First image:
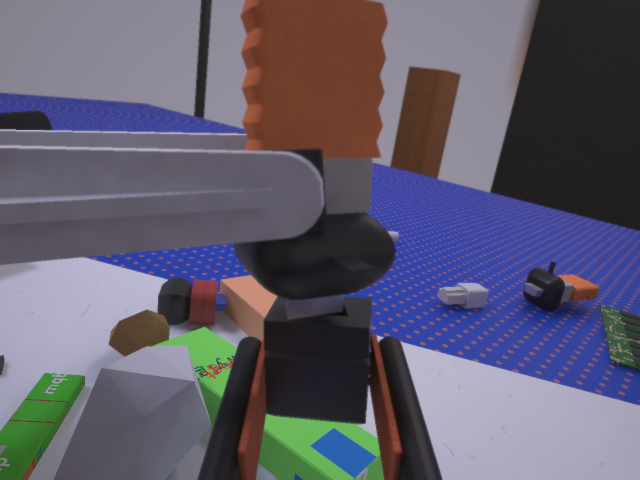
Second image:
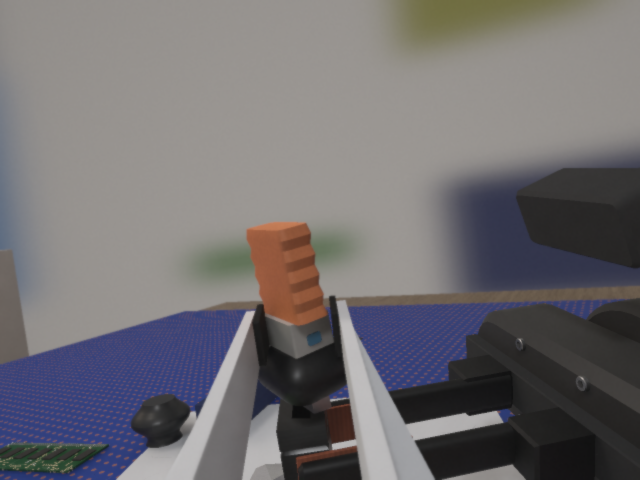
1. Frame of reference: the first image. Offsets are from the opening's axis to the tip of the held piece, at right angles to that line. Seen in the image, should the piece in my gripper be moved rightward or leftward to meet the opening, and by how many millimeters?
Rightward, 2.2 mm
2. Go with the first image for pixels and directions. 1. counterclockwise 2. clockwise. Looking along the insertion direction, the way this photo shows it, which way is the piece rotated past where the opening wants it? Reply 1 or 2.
1
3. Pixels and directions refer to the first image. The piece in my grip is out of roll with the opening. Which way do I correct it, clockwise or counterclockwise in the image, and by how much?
Clockwise, by 31°.
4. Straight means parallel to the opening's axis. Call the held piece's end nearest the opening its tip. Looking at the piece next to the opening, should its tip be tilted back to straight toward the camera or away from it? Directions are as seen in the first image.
Its tip should be tilted back away from the camera.
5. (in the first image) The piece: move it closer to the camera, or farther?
Farther
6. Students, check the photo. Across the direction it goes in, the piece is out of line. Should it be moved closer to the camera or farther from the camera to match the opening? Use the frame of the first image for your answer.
Farther
